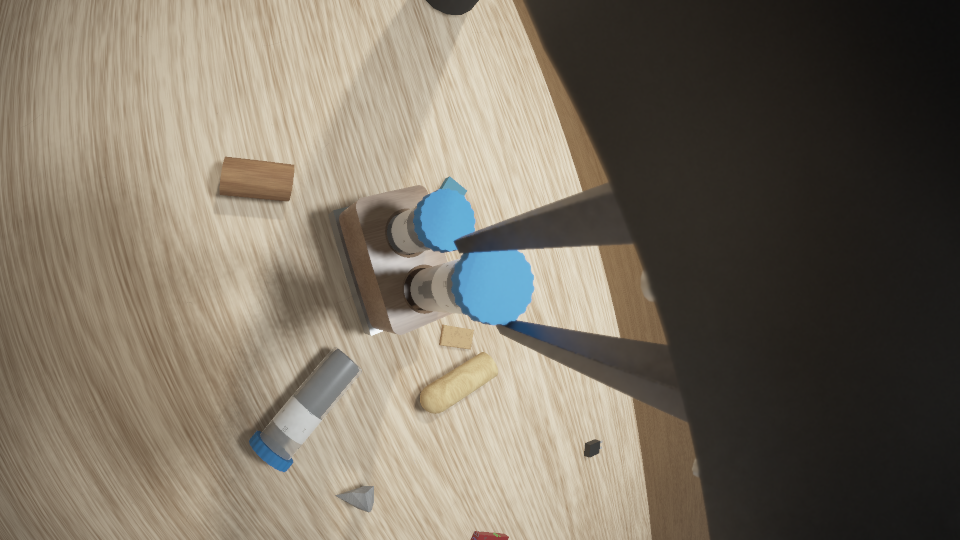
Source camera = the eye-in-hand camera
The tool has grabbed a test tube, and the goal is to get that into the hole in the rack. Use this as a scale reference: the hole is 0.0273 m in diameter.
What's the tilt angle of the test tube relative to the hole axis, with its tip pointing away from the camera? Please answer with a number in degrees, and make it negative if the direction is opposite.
11
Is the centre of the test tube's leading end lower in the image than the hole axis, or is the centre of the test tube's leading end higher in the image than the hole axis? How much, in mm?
0 mm
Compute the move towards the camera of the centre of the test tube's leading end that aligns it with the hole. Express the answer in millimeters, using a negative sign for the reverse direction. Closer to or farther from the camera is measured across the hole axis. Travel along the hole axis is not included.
-1
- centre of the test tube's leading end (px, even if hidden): (431, 289)
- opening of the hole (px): (424, 289)
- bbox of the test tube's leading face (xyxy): [412, 270, 449, 308]
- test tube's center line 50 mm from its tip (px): (460, 286)
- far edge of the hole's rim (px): (443, 288)
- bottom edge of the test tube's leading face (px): (431, 308)
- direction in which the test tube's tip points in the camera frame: [-0.40, 0.07, 0.91]
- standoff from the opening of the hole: 11 mm
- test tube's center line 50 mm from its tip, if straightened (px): (477, 288)
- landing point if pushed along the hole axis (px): (423, 289)
